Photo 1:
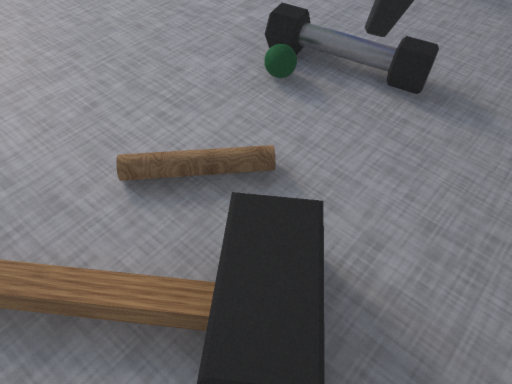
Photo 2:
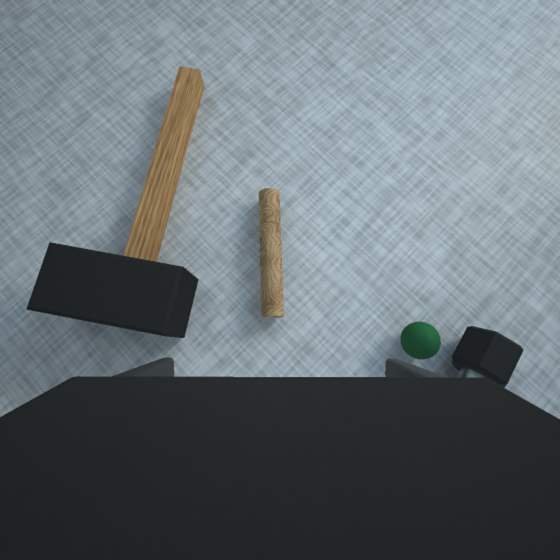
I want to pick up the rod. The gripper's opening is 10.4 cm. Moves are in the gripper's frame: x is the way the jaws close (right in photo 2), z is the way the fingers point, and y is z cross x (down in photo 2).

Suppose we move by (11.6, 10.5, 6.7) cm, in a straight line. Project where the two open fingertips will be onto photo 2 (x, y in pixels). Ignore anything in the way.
(369, 481) and (514, 482)

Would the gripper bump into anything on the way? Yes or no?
No
